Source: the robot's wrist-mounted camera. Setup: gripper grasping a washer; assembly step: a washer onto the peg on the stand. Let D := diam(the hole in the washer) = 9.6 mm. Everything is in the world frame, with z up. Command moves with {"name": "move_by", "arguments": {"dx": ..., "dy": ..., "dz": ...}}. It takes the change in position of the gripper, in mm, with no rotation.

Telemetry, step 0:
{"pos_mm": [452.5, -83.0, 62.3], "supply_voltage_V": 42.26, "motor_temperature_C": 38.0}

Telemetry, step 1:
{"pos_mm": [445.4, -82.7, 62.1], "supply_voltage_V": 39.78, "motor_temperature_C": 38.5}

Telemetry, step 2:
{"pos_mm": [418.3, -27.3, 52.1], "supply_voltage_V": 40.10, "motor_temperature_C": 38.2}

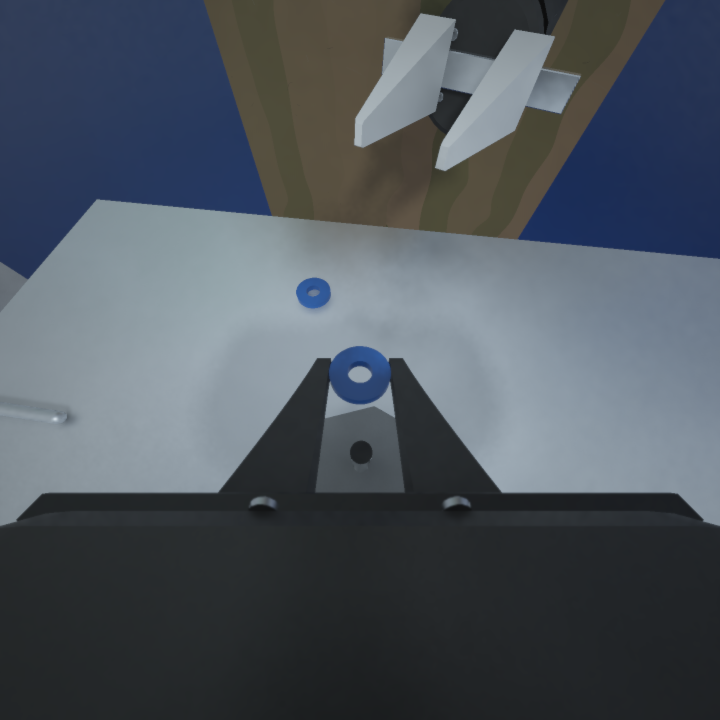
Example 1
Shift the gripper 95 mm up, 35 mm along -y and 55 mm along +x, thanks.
{"name": "move_by", "arguments": {"dx": 55.0, "dy": -35.0, "dz": 95.0}}

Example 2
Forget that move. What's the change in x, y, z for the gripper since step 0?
[-34.2, 55.7, -10.2]

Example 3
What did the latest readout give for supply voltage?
40.10 V
